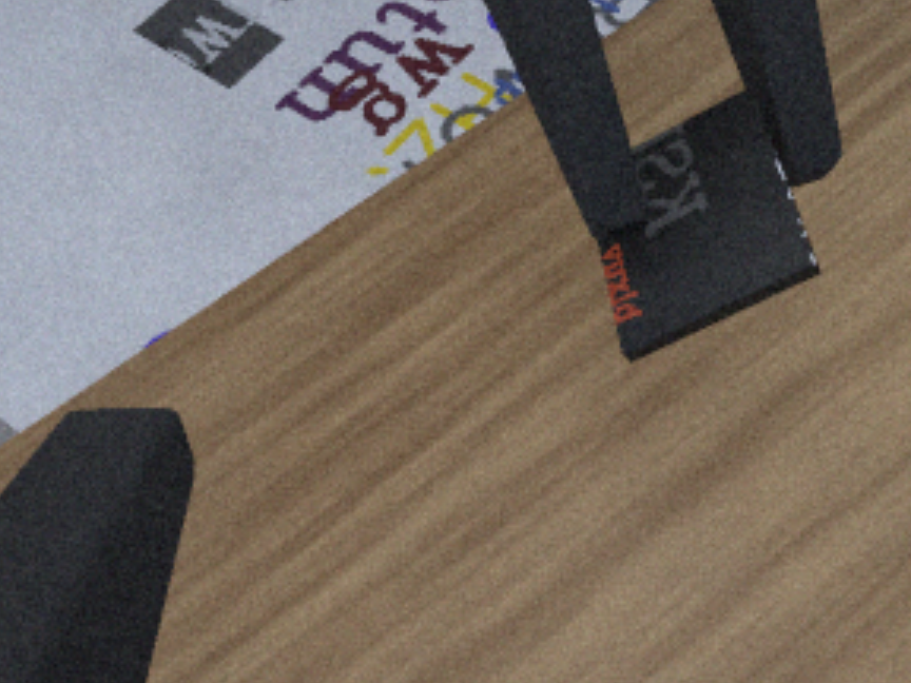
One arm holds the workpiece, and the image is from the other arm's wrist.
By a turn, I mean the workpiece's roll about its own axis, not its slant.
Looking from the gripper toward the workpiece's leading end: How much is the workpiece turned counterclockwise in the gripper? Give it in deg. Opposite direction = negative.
-22.7
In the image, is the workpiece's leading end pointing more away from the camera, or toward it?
toward
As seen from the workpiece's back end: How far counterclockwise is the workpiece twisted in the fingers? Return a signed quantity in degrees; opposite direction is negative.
-22.7
